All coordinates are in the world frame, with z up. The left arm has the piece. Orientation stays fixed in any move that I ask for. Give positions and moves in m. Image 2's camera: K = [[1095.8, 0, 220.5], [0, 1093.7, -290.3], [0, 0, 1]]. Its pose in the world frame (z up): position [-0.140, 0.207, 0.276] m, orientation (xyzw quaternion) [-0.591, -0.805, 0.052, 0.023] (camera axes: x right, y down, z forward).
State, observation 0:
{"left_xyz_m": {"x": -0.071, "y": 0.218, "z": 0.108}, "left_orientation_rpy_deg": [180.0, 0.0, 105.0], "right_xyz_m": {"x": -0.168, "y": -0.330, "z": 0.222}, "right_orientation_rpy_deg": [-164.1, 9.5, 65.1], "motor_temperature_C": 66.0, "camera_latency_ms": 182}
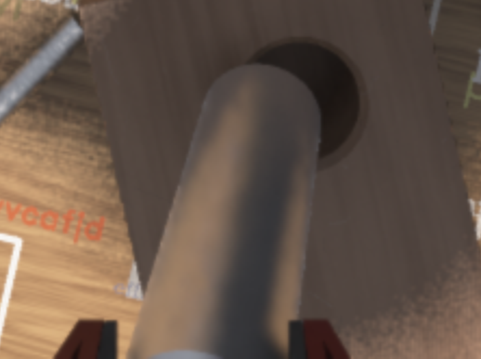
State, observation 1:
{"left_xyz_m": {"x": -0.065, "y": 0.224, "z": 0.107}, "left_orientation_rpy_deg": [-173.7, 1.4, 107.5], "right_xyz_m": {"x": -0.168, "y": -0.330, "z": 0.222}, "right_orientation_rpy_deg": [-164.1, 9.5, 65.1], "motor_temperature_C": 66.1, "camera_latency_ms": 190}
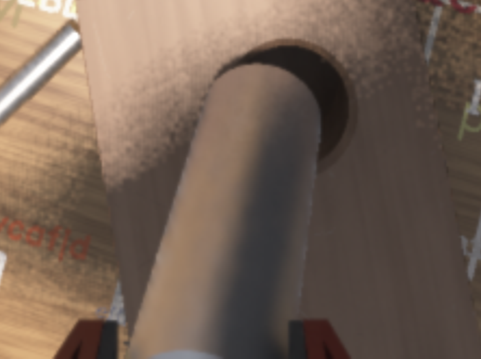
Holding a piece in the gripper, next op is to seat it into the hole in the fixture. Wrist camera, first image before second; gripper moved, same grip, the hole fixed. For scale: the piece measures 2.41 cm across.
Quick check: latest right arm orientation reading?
[-164.1, 9.5, 65.1]

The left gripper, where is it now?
{"x": -0.065, "y": 0.224, "z": 0.107}

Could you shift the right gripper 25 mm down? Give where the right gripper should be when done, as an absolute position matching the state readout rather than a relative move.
{"x": -0.168, "y": -0.330, "z": 0.197}
